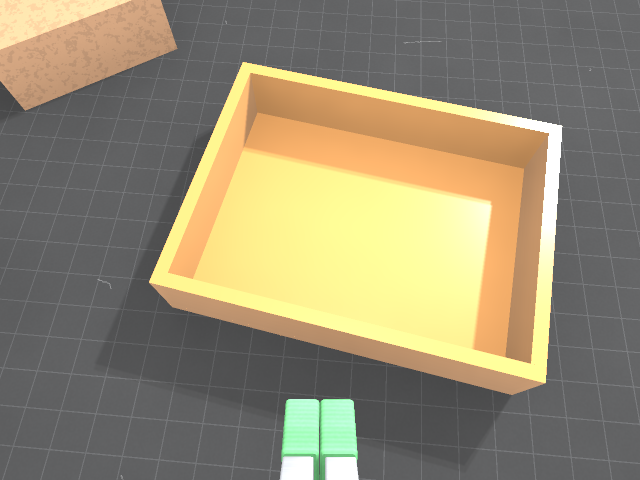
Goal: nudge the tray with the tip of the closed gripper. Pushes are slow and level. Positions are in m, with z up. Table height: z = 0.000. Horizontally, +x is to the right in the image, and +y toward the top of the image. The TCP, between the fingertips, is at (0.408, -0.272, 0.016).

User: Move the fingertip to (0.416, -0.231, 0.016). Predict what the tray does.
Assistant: It slides along with almost no turn.

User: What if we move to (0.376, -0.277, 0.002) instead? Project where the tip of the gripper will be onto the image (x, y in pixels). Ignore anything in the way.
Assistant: (208, 451)

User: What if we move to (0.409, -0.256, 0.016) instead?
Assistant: (326, 366)
